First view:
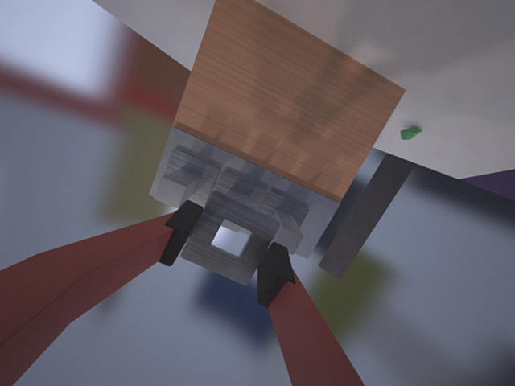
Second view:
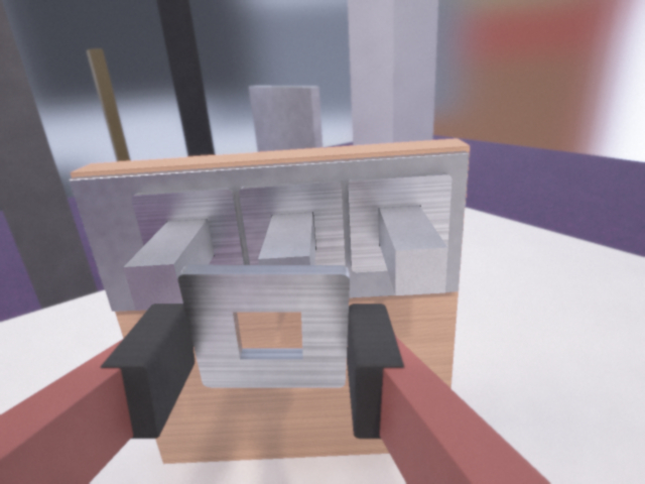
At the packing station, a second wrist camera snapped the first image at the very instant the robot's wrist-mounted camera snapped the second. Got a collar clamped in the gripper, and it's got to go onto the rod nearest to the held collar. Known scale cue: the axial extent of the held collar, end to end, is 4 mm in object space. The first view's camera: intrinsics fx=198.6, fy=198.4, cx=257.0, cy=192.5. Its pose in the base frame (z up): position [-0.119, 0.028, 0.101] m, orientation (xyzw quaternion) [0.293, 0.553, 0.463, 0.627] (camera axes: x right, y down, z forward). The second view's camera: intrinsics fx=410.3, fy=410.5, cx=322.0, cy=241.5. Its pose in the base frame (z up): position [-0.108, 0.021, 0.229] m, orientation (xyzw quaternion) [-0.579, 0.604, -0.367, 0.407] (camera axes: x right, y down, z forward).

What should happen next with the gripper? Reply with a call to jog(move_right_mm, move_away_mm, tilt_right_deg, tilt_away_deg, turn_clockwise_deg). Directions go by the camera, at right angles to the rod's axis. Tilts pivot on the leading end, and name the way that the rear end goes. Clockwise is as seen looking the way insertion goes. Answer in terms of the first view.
jog(-2.3, -0.5, -3, 9, -4)
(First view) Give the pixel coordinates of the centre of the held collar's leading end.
[231, 237]
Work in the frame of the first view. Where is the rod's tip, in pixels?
[231, 218]
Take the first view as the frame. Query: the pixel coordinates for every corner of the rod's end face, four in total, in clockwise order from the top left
[225, 203], [247, 212], [238, 233], [216, 224]
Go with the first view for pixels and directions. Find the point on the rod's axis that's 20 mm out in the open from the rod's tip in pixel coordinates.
[229, 230]
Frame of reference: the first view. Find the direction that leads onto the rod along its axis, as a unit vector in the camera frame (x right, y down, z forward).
[-0.04, -0.26, 0.97]
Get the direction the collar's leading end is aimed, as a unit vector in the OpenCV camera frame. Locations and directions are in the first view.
[-0.12, -0.12, 0.99]
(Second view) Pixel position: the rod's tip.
[286, 280]
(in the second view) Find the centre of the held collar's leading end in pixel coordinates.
[270, 325]
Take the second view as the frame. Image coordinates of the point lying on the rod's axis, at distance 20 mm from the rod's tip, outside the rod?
[281, 311]
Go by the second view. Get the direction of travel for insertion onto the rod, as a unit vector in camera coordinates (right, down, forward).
[0.00, -0.40, 0.92]
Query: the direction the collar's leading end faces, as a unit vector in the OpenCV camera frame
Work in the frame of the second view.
[0.00, -0.54, 0.84]
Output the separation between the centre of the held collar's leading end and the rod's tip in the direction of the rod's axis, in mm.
28
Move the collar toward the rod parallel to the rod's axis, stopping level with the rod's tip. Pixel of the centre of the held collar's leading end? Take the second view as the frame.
[279, 280]
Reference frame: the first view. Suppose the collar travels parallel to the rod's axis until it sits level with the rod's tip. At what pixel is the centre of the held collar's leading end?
[234, 219]
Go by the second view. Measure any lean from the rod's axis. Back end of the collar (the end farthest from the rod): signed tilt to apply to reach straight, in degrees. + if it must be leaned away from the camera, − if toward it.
-9°
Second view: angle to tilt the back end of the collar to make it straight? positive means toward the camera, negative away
+9°
